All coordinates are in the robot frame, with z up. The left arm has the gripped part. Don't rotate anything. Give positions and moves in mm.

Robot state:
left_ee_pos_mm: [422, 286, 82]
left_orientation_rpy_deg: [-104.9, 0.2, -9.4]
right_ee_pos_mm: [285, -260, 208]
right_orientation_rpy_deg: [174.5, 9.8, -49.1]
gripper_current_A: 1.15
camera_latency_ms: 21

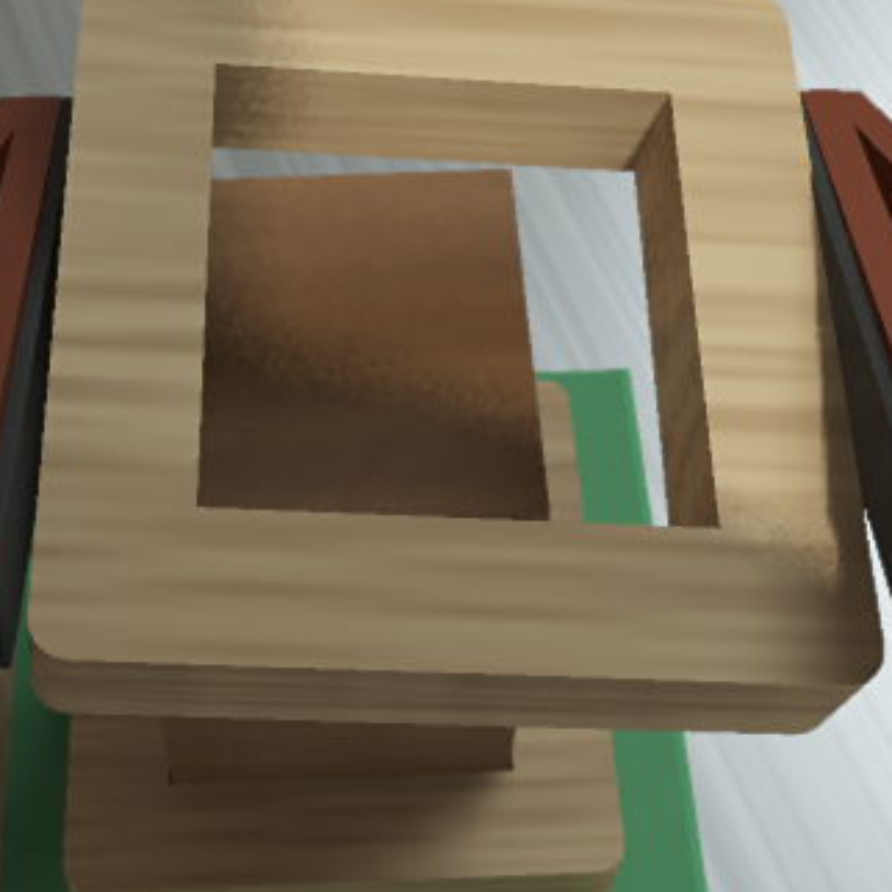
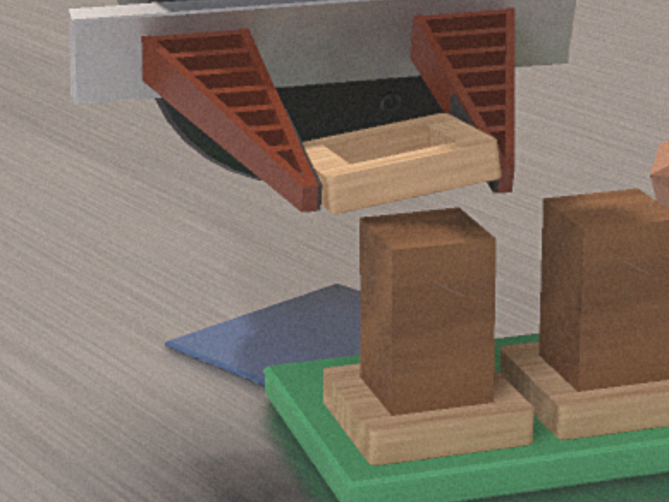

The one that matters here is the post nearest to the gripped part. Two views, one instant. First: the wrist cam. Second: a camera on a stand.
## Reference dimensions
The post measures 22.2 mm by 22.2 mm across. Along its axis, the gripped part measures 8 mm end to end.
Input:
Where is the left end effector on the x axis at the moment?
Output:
422
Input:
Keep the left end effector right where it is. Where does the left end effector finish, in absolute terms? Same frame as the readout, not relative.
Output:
[422, 286, 82]
